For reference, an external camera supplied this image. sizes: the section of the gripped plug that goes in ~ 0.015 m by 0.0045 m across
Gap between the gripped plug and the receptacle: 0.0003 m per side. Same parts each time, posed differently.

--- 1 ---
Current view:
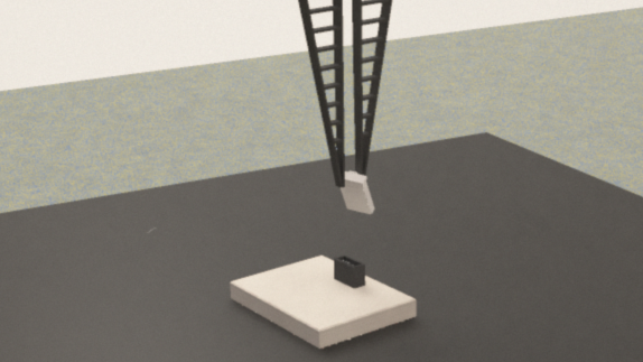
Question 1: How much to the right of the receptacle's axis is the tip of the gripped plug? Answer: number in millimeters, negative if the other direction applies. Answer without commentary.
6.8

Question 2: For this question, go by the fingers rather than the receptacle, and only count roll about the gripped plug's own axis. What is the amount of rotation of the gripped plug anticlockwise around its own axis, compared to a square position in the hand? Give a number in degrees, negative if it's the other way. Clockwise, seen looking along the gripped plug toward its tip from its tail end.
30

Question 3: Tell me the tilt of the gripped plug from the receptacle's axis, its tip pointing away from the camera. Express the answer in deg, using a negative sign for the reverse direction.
33

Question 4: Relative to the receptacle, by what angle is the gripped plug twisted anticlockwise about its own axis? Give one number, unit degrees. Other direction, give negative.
24
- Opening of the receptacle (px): (349, 261)

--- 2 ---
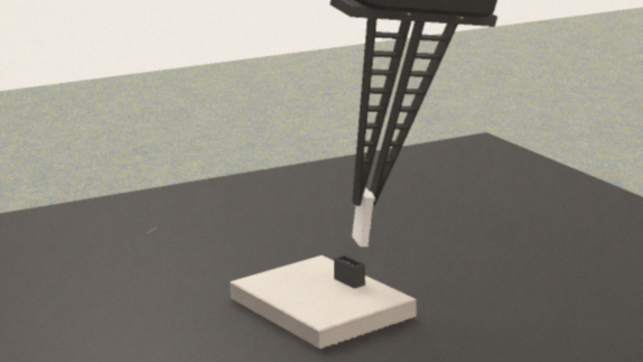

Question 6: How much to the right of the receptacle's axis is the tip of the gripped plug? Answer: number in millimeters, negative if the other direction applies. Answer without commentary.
5.9

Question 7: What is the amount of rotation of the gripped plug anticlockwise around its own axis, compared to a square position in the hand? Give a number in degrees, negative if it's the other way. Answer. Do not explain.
-18

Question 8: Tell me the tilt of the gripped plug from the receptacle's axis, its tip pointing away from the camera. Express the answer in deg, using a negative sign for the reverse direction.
1

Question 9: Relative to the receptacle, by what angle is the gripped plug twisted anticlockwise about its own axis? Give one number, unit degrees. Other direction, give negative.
-21
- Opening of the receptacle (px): (349, 261)

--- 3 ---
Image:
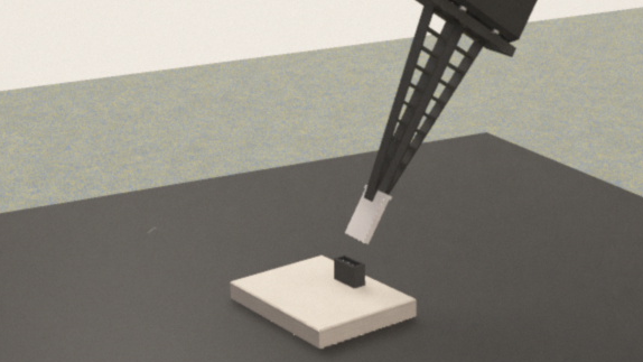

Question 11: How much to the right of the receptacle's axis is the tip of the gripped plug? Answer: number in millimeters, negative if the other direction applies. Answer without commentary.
4.1

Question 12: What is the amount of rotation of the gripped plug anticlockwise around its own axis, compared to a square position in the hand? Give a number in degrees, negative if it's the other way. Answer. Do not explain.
-1

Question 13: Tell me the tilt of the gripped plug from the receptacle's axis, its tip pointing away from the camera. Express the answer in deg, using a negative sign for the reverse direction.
-17

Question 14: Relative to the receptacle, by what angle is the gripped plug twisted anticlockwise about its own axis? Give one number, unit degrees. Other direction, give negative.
8
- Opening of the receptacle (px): (349, 261)

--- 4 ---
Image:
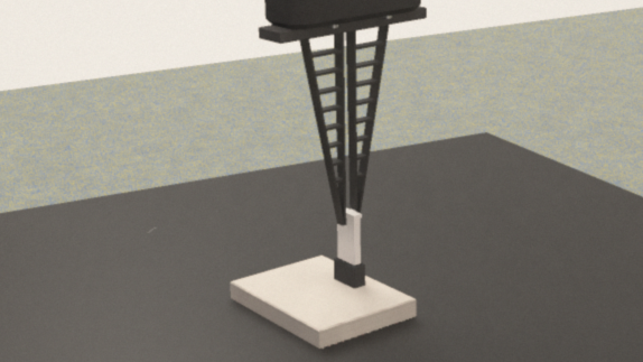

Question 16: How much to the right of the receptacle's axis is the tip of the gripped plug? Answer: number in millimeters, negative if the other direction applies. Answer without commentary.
0.0

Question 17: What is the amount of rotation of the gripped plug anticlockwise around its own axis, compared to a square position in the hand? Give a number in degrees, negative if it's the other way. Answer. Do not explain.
0

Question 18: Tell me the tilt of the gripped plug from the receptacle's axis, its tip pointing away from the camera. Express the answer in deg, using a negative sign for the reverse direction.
0

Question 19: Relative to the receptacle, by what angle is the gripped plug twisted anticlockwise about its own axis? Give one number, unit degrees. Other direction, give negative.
0
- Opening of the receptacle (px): (349, 261)

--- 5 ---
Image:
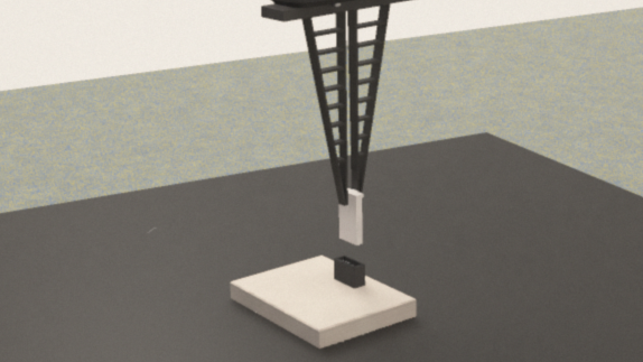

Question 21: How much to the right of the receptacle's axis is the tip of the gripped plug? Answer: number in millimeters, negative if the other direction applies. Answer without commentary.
1.2

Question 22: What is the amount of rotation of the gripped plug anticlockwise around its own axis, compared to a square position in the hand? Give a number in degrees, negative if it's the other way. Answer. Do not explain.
0

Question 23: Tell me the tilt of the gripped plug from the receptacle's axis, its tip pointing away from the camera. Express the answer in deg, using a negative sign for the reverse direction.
0

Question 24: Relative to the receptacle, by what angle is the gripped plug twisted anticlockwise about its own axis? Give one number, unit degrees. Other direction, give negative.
1
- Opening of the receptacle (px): (349, 261)

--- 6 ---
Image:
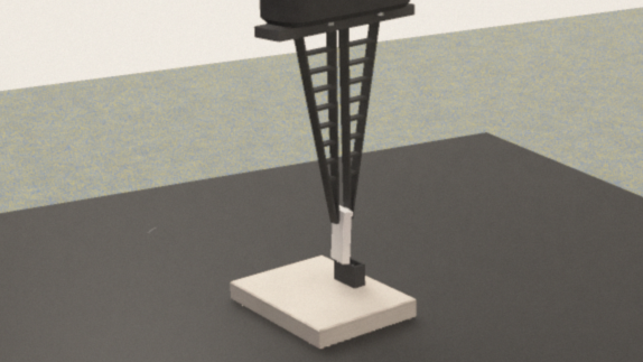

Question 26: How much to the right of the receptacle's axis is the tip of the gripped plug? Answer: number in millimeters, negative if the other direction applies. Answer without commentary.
-5.0

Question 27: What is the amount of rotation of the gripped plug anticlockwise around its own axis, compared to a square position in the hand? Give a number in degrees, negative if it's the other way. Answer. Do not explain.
-17

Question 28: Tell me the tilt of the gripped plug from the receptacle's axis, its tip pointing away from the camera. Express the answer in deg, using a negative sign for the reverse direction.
-6

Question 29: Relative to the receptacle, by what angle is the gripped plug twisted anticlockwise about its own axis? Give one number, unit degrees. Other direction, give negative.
-13
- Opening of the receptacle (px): (349, 261)
